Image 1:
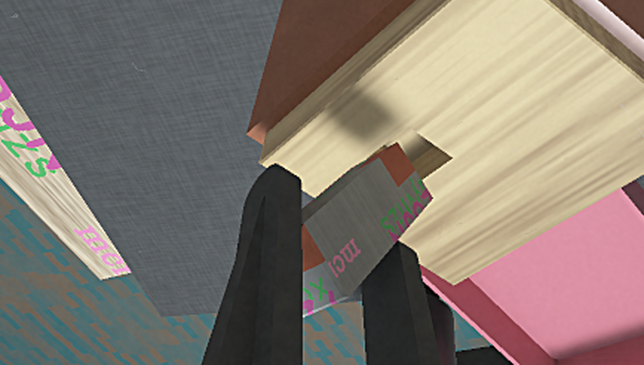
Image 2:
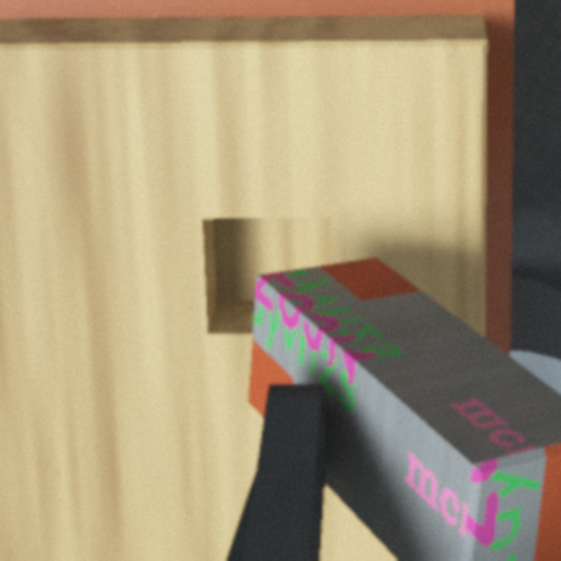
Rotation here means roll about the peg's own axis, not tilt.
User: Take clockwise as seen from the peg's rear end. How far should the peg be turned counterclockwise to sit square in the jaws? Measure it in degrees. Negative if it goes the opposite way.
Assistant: 7
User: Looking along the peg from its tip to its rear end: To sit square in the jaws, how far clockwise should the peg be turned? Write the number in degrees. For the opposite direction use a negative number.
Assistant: 7
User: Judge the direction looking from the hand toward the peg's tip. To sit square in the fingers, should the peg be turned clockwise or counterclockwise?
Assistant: Counterclockwise
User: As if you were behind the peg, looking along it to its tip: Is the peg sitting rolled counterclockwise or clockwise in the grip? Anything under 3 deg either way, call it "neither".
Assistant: Clockwise
